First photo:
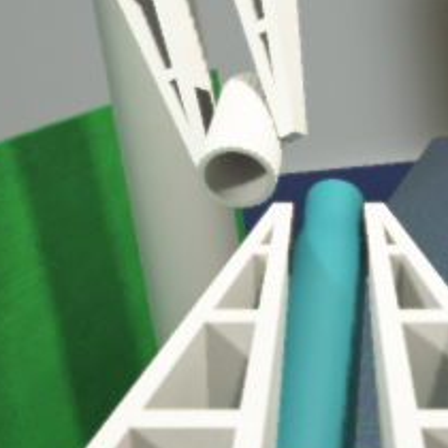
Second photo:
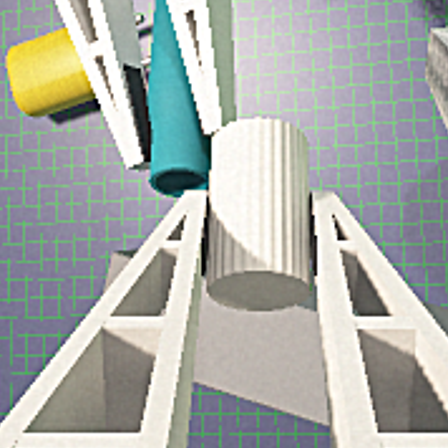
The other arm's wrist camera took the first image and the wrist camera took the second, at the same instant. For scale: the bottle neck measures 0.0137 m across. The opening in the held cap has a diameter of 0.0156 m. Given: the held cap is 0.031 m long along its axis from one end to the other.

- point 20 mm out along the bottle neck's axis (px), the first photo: (341, 148)
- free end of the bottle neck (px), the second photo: (181, 183)
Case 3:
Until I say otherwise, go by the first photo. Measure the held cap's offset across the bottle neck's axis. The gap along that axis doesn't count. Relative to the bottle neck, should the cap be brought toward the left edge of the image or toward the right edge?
It should be brought toward the right edge.
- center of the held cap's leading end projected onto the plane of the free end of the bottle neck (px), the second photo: (259, 142)
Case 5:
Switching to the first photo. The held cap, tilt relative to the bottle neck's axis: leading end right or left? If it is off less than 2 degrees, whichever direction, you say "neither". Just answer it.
neither
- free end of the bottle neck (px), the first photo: (335, 200)
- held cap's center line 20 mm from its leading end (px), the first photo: (249, 126)
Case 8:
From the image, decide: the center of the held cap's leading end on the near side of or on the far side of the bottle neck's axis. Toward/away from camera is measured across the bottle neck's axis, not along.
near side
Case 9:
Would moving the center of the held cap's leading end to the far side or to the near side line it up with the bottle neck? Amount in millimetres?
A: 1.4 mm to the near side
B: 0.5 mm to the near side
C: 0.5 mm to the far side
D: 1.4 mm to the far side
D
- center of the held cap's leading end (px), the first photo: (236, 177)
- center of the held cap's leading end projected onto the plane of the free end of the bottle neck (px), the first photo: (236, 177)
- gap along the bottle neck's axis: 0.2 mm
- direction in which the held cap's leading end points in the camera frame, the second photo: [0.00, -0.82, 0.57]
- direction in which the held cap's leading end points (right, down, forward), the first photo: [-0.09, 0.54, -0.84]
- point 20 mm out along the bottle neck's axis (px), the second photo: (176, 271)
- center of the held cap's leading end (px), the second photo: (259, 143)
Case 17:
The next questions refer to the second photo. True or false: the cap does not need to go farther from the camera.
False
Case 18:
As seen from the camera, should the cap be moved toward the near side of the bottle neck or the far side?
far
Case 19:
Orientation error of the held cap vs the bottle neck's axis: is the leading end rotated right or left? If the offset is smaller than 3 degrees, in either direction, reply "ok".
ok
